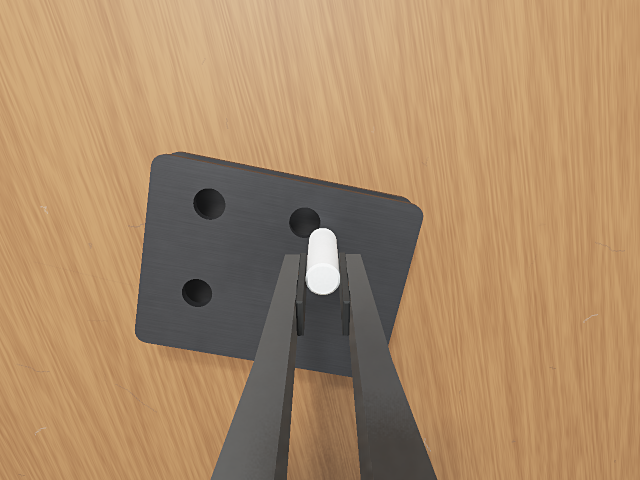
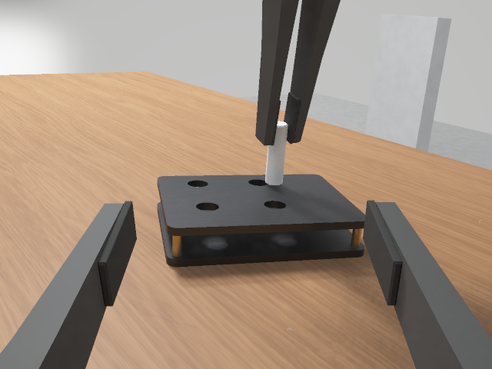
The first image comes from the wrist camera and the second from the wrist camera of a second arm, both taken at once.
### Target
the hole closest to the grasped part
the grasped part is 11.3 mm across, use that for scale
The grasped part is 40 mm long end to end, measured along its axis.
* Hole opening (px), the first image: (304, 222)
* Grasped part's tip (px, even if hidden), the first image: (322, 240)
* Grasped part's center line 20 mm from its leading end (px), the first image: (322, 258)
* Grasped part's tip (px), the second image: (273, 182)
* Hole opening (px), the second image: (258, 182)
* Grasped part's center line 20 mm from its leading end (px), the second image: (276, 153)
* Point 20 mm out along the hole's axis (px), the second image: (260, 153)
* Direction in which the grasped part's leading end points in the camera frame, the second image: [-0.06, 0.92, 0.39]
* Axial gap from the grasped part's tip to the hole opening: 2 mm
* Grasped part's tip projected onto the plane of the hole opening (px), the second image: (273, 185)
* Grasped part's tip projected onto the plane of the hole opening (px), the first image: (322, 239)
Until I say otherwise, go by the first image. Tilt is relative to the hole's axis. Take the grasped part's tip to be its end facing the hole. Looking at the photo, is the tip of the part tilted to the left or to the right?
To the right.
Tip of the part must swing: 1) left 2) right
1
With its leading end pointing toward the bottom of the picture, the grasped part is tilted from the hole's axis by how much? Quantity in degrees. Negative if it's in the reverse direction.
-4
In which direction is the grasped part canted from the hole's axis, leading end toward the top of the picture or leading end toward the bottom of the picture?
Up
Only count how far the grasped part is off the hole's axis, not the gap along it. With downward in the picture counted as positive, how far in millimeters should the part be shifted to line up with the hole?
-7 mm
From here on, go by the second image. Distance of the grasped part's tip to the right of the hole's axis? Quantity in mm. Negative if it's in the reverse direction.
10
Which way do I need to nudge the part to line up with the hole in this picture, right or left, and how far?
Left, 10 mm
